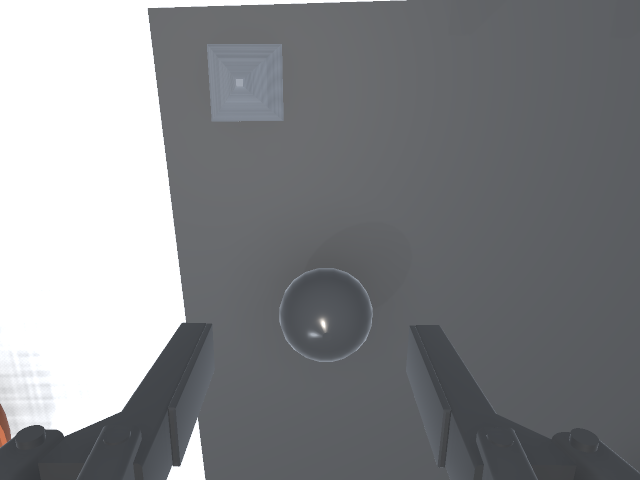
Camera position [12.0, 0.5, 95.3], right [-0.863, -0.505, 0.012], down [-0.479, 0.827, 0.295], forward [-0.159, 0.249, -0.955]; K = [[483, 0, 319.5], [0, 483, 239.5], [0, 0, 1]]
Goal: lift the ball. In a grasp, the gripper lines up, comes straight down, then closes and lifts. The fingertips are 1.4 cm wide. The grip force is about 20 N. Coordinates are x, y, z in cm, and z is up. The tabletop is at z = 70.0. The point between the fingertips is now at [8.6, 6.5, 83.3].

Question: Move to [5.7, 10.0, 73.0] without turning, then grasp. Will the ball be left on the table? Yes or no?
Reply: No

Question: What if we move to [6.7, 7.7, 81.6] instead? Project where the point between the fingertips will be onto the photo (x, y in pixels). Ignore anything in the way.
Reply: [343, 376]

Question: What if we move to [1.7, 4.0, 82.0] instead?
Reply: [541, 361]

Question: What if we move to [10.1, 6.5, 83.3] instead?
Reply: [263, 322]

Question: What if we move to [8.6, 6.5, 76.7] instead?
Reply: [311, 265]

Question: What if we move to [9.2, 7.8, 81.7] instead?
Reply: [274, 343]

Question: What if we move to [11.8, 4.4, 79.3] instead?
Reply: [259, 195]

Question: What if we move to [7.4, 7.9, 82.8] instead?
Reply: [323, 392]

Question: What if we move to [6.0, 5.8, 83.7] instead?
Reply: [405, 376]
